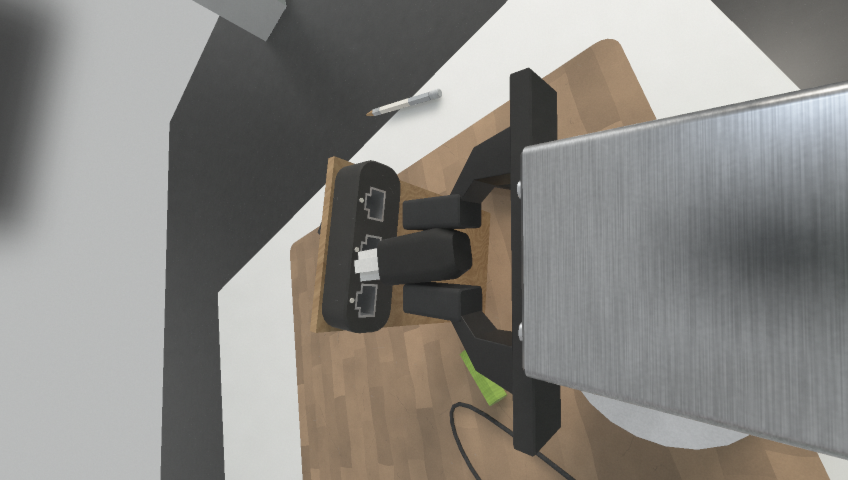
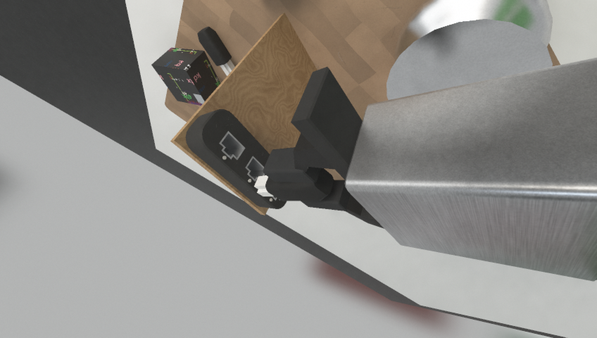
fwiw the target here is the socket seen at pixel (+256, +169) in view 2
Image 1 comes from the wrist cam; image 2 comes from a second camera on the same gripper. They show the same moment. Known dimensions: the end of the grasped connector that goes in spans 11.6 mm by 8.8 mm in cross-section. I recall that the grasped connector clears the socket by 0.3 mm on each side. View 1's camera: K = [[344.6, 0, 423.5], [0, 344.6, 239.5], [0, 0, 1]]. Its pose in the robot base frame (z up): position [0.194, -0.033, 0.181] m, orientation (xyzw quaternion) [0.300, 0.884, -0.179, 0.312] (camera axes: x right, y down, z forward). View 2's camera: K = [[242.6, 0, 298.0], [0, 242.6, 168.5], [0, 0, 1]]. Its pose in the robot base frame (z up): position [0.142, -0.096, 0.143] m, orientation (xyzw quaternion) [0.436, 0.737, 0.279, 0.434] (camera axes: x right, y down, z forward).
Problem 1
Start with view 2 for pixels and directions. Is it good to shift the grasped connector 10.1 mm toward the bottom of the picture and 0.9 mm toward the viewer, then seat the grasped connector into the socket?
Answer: No. That move goes the wrong way. Swing the grasped connector's back end 4.7° toward the bottom of the picture and 6.3° away from the viewer, pivoting on its tip. Twist it 6.9° clockwise, as seen from its back end. Move the grasped connector 10.1 mm toward the top of the picture and 0.9 mm toward the viewer. Then slide it straight in.
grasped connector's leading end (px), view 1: (365, 266)
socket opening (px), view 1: (372, 251)
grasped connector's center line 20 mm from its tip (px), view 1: (400, 260)
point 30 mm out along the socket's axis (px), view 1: (424, 252)
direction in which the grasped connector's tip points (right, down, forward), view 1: [-0.75, 0.15, 0.64]
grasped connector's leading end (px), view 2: (263, 186)
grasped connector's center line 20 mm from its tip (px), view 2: (285, 184)
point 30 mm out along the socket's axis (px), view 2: (293, 168)
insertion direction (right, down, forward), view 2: [-0.75, 0.02, 0.66]
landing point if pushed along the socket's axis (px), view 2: (257, 185)
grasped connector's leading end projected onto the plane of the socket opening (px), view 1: (356, 265)

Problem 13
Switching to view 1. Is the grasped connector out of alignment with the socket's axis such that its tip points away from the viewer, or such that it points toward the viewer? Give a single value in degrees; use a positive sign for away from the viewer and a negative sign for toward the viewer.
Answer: -0.7
